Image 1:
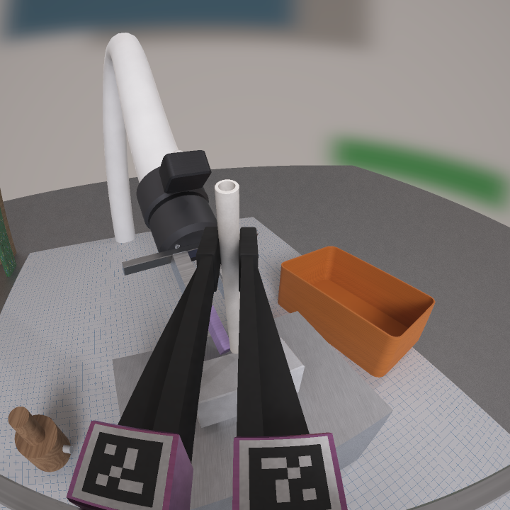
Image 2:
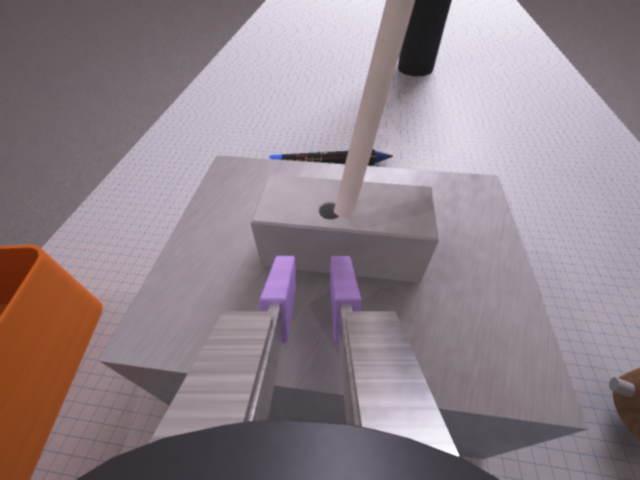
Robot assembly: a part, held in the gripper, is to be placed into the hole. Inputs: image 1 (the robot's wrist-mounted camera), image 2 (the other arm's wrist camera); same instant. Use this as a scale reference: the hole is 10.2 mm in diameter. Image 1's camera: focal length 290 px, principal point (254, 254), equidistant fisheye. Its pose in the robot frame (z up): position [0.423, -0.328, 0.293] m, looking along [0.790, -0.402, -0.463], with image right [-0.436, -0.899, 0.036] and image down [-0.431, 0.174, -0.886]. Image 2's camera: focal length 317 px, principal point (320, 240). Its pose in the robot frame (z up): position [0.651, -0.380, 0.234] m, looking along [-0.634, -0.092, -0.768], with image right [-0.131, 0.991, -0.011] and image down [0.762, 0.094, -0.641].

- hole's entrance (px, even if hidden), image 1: (248, 359)
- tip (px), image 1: (235, 348)
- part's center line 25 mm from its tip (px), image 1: (234, 333)
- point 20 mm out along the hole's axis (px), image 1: (248, 339)
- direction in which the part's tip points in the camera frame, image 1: [-0.03, 0.66, 0.76]
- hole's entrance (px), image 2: (330, 210)
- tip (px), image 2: (343, 212)
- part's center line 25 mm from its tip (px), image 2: (359, 154)
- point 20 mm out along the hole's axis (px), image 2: (330, 175)
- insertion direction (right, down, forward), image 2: [0.01, 0.64, 0.77]
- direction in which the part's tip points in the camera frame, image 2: [-0.19, 0.83, 0.52]
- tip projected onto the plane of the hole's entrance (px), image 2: (342, 224)
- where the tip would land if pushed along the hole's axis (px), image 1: (236, 354)
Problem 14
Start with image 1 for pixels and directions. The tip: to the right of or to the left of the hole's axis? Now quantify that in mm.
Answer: 8.9 mm left
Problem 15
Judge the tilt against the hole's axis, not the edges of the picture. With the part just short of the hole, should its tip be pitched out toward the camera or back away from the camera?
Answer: Out toward the camera
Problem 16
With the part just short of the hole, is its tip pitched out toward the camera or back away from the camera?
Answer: Back away from the camera
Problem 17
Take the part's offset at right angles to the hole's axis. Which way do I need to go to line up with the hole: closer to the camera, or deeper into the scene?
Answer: Closer to the camera.
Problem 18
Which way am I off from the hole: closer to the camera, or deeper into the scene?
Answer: Deeper into the scene.
